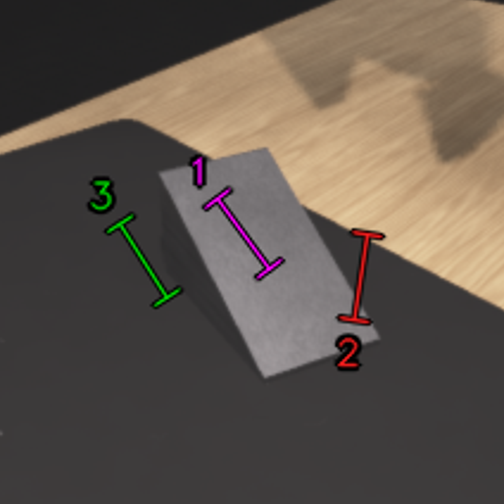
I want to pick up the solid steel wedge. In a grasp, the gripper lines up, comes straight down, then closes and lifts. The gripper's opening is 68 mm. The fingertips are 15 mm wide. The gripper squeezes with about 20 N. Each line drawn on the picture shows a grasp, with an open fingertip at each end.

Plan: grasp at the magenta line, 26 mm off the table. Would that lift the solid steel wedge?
No
